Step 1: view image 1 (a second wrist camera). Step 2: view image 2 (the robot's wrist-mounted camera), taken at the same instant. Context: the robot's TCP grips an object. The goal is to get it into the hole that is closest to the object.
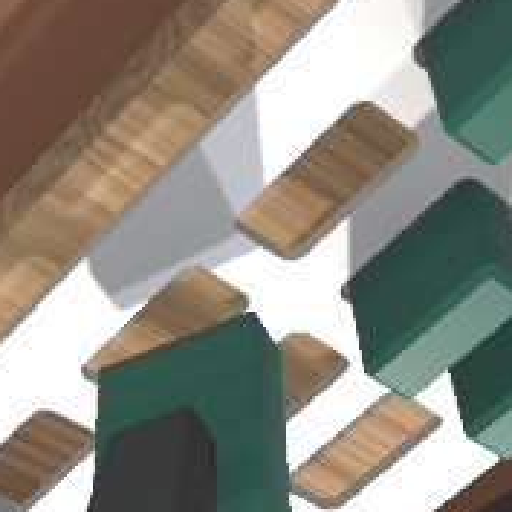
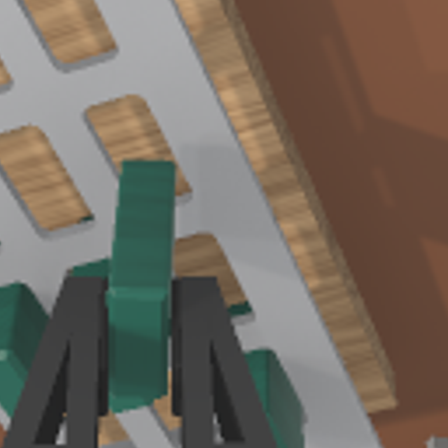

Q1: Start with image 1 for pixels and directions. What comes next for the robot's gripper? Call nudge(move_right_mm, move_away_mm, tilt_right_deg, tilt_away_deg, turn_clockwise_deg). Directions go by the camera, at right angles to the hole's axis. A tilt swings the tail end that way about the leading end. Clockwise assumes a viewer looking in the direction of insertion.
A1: nudge(-2.5, 3.0, 2, 0, -23)
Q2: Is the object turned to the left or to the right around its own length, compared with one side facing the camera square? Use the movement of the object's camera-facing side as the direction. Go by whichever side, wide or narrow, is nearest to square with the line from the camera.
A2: Left
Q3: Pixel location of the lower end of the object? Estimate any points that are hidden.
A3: (189, 356)
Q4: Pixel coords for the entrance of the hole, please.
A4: (164, 337)
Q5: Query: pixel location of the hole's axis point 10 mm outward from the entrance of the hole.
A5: (167, 402)
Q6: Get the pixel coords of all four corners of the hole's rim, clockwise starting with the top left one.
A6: (73, 373), (191, 259), (256, 300), (139, 409)
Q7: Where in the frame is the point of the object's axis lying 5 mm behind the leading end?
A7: (189, 390)
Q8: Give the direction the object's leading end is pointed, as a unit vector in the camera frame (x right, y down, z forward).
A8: [-0.06, -0.68, 0.73]
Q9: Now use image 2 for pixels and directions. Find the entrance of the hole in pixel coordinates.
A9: (139, 156)
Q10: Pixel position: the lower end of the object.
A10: (148, 209)
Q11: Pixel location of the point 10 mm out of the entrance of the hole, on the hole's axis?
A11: (134, 206)
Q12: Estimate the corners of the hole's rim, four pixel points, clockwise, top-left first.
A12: (77, 110), (140, 90), (197, 200), (137, 217)
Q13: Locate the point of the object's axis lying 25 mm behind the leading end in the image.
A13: (138, 345)
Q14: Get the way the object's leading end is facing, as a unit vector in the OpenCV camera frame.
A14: [0.00, -0.63, 0.77]
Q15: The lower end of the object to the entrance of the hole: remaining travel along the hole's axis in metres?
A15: 0.0066 m
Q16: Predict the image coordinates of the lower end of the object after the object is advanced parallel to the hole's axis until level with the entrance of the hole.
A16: (151, 177)
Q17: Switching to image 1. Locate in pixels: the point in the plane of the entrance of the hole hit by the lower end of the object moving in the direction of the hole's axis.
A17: (186, 314)
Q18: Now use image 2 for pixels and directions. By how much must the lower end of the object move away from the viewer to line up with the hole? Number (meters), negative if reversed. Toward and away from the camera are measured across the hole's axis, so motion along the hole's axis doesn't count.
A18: -0.0034
